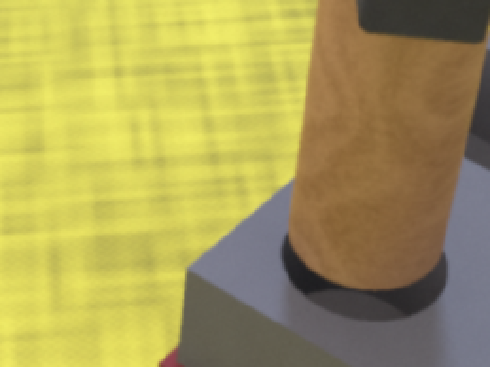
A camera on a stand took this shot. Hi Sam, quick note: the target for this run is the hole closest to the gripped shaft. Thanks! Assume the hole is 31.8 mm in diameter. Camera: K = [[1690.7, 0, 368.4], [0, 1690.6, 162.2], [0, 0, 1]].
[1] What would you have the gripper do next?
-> It's lined up and straight, so guide it straight in.
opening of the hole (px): [365, 260]
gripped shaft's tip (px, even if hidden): [364, 240]
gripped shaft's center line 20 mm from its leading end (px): [378, 160]
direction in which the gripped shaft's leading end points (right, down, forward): [-0.12, 0.74, 0.67]
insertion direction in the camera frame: [-0.15, 0.75, 0.64]
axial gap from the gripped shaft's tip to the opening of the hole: 5.3 mm
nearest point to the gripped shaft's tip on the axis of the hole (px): [369, 239]
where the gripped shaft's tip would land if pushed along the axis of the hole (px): [360, 261]
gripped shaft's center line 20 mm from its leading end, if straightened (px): [381, 158]
